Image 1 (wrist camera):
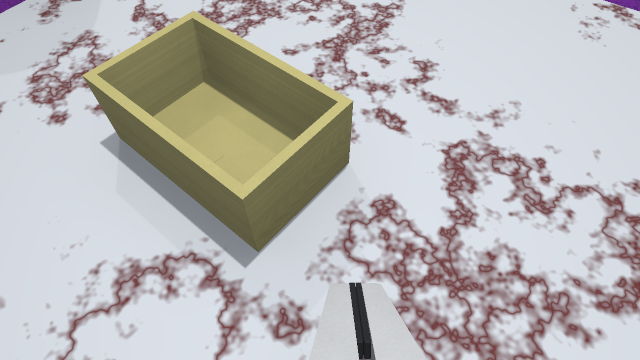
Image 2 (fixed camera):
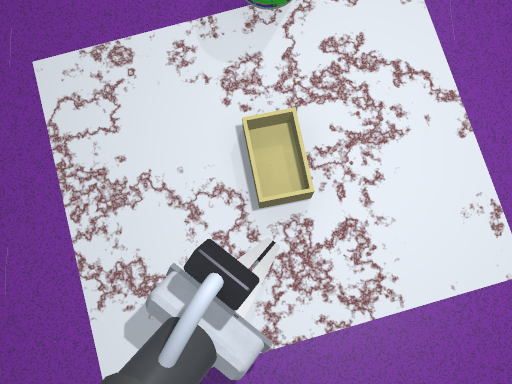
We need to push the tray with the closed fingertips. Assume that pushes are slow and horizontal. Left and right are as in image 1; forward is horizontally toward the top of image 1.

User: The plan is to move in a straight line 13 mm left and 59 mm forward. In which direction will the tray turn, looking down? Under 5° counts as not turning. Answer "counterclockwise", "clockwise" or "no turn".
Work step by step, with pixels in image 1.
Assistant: The push goes from [354, 289] to [315, 148].
In image 1, it goes mostly up.
The center of mass is at [224, 127].
The push's line passes right of the center of mass.
Pushing up, right of the center of mass, turns it counterclockwise.
Answer: counterclockwise

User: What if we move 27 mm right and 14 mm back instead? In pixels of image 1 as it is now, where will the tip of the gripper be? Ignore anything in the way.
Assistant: [447, 333]

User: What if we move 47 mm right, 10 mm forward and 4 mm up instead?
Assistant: [496, 254]

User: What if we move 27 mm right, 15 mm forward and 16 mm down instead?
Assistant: [424, 266]
